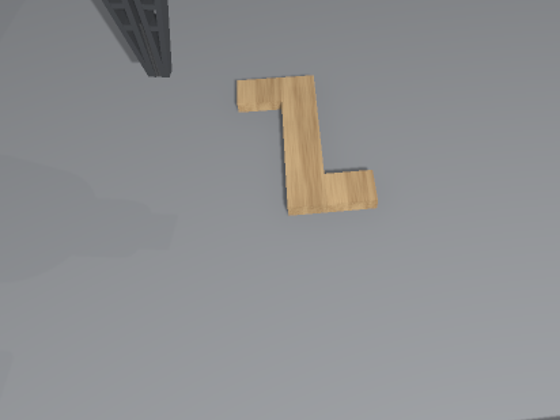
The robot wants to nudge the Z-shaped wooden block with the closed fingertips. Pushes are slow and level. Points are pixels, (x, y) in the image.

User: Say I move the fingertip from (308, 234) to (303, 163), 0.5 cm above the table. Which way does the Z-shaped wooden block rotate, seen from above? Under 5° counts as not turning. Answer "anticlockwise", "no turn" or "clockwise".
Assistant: no turn
